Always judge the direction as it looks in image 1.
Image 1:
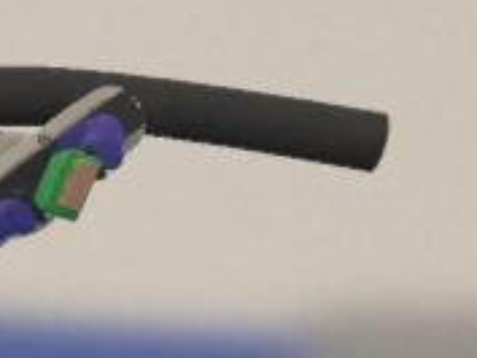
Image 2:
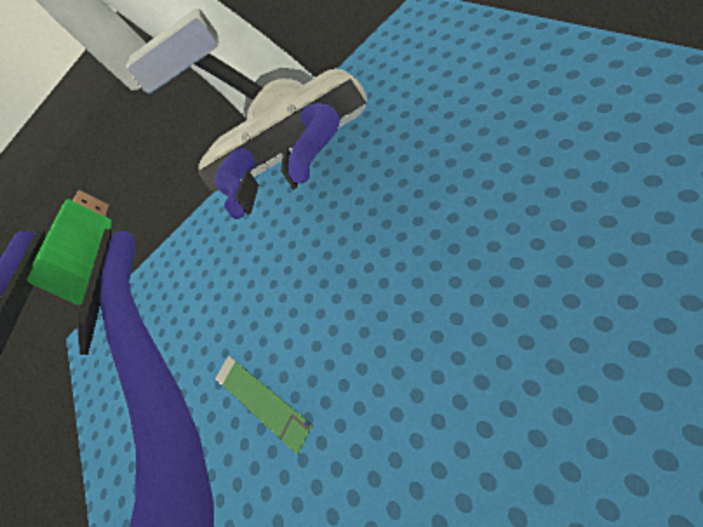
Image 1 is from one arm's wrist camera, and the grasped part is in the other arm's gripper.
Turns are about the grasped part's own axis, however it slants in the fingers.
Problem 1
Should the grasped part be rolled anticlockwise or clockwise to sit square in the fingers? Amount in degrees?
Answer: clockwise, 30°
